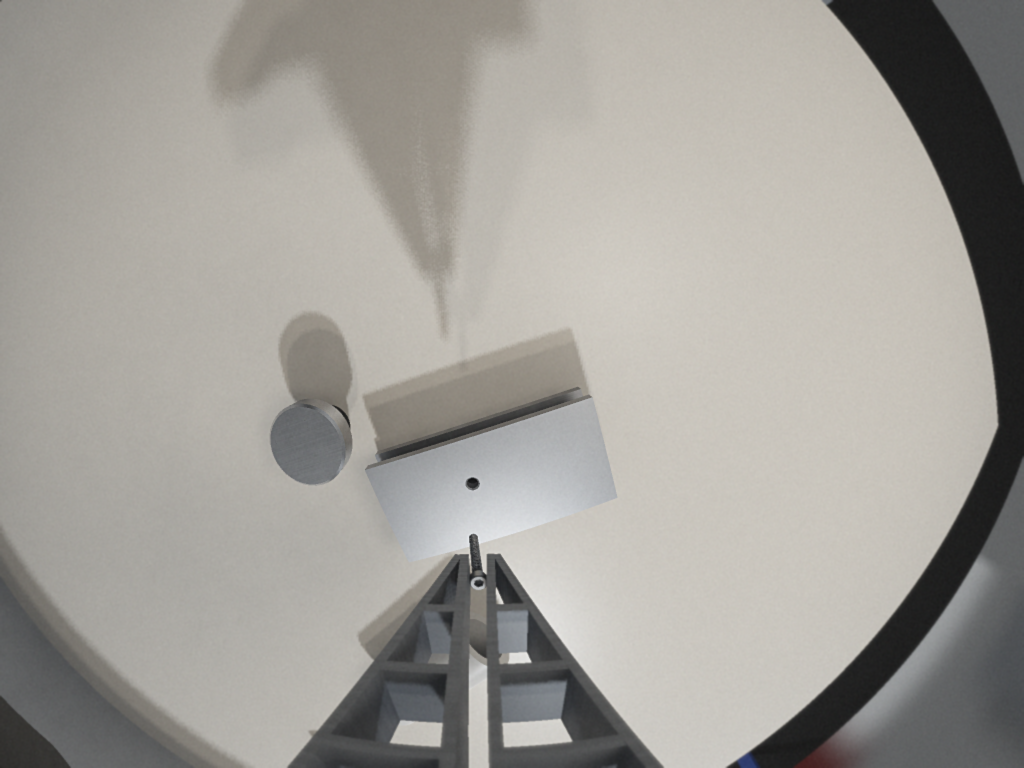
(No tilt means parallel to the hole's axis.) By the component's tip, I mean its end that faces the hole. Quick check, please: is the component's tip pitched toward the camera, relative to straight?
No
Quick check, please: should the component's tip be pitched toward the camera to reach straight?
Yes
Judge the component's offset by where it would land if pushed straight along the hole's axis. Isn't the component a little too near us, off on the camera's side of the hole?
No
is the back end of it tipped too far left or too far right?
right
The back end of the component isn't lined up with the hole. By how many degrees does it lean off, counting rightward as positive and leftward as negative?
+3°
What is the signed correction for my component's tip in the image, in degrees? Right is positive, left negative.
3°
